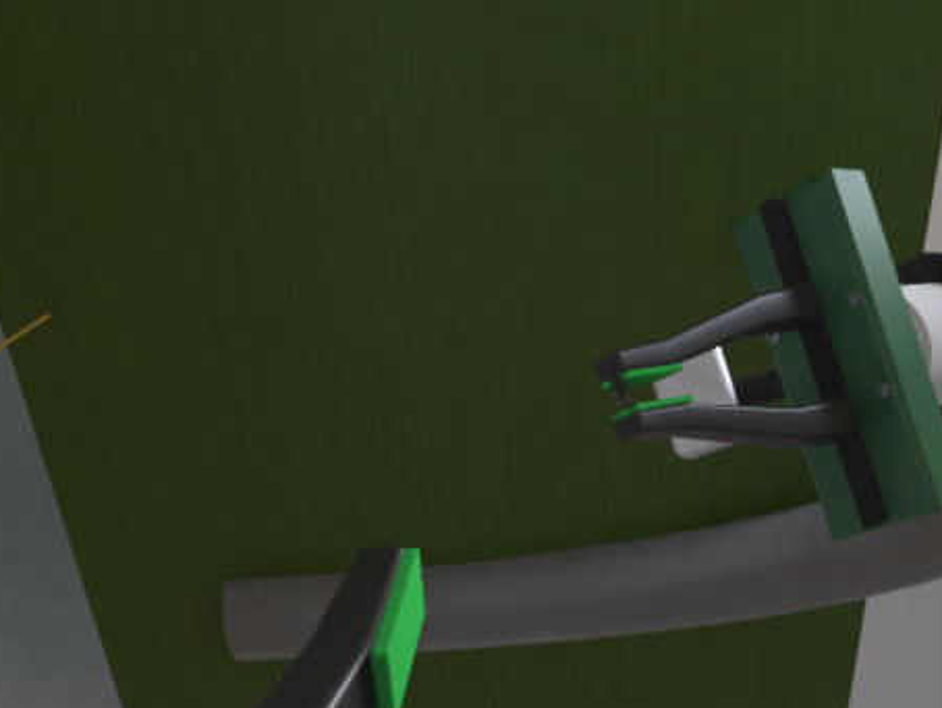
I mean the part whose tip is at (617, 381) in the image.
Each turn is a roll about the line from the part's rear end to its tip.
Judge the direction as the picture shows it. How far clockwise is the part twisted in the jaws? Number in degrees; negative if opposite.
-11
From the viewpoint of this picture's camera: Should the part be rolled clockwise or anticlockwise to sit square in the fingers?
clockwise
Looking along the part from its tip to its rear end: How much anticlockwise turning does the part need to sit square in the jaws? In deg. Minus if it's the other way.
-11
